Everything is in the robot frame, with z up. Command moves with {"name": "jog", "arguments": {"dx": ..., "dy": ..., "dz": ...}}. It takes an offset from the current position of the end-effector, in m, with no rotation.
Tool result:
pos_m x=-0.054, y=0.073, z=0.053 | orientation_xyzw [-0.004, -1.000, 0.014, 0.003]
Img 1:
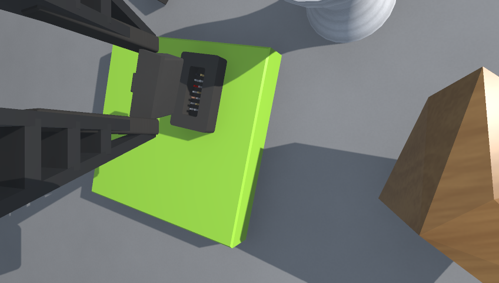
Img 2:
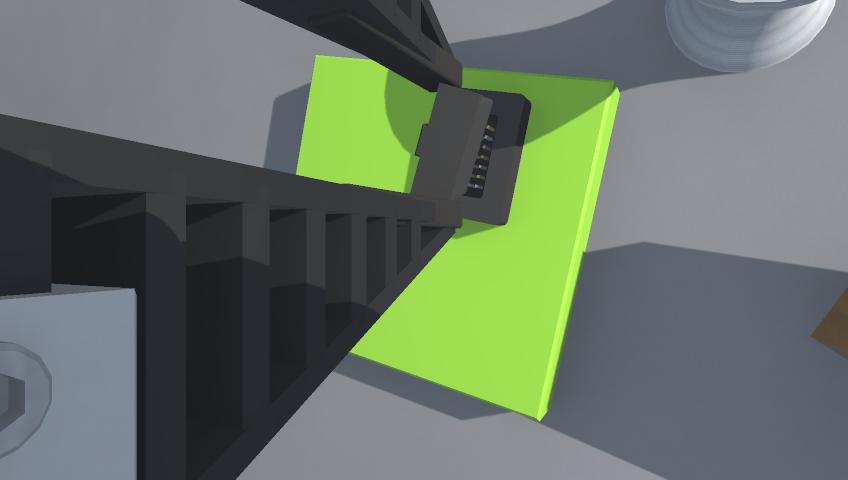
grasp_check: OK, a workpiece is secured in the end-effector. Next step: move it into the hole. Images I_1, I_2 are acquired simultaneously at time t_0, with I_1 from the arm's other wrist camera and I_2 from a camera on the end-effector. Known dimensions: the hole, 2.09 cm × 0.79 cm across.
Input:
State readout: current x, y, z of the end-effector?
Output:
x=-0.054, y=0.073, z=0.053
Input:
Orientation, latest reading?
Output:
[-0.004, -1.000, 0.014, 0.003]
